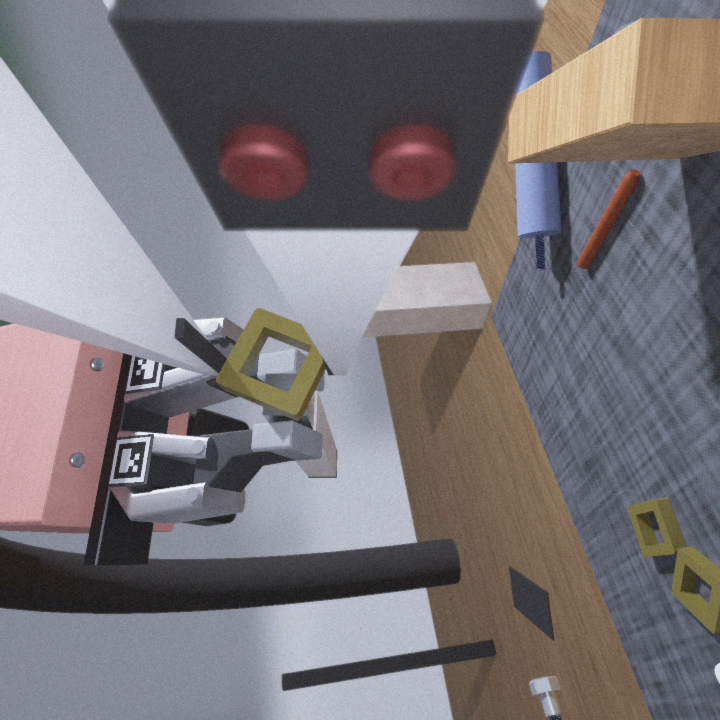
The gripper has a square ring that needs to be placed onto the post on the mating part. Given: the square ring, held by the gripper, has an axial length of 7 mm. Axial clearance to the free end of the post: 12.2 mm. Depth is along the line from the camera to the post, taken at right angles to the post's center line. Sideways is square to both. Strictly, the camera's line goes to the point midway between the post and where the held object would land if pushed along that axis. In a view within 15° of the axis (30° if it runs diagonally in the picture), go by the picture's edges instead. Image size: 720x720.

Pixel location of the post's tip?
(285, 394)
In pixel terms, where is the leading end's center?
(279, 367)
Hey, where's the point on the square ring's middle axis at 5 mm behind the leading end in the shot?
(276, 361)
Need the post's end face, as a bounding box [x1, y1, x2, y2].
[262, 373, 308, 415]
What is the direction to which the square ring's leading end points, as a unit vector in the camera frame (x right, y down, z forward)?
[0.00, 0.36, 0.93]
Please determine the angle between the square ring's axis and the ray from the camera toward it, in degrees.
23.3
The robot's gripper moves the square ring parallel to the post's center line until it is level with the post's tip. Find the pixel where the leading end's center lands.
(286, 381)
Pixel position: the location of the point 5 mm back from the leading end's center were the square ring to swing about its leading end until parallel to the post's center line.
(276, 361)
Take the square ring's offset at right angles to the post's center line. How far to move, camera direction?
3.7 mm toward the camera.
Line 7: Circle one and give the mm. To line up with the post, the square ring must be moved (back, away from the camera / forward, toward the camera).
Forward, toward the camera, 3.7 mm
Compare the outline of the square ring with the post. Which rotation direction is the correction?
Counterclockwise
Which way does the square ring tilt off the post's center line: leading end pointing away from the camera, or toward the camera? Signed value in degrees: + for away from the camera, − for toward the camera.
-0.6
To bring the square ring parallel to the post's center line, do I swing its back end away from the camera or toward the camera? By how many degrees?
0.6° toward
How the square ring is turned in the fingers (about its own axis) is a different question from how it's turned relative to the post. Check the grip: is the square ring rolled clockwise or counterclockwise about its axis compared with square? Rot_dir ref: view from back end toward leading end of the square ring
Clockwise
